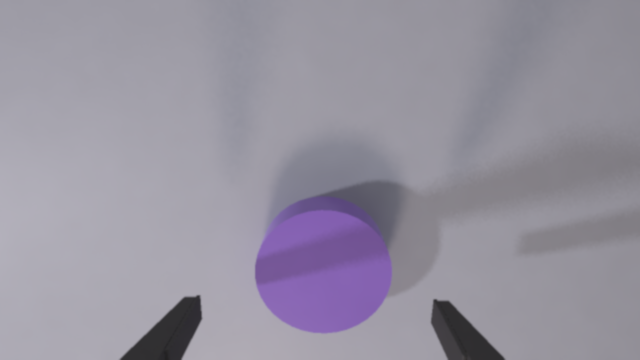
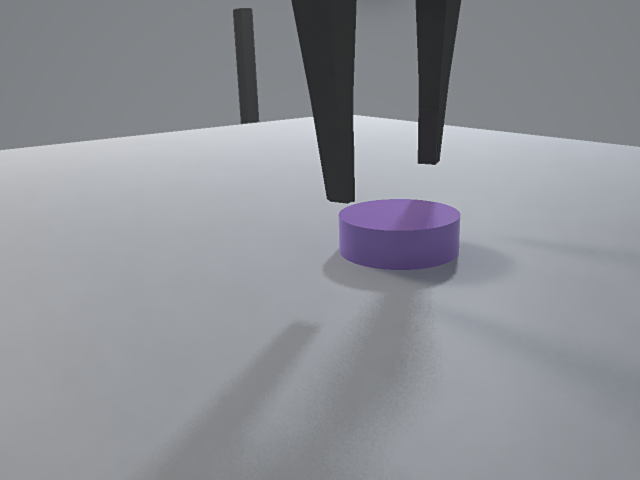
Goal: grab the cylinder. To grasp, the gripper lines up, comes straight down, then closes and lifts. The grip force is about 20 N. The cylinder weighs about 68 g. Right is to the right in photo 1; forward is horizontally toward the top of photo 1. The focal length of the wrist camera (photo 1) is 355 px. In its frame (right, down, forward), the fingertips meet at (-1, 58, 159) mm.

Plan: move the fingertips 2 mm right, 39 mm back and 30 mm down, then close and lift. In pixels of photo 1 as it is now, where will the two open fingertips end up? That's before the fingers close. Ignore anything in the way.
(229, 335) and (413, 338)

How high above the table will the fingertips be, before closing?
9 mm

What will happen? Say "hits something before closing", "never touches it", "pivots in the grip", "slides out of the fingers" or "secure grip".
never touches it

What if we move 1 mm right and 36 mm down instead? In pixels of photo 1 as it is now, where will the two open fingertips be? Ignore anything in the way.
(225, 266) and (413, 269)

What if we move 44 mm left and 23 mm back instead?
(112, 349) and (333, 352)

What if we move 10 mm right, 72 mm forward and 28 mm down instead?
(228, 136) and (447, 140)

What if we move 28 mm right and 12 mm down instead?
(268, 291) and (483, 295)

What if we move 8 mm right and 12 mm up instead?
(210, 324) and (458, 328)

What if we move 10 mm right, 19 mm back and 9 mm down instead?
(232, 328) and (444, 332)

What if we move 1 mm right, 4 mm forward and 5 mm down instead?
(205, 292) and (430, 296)
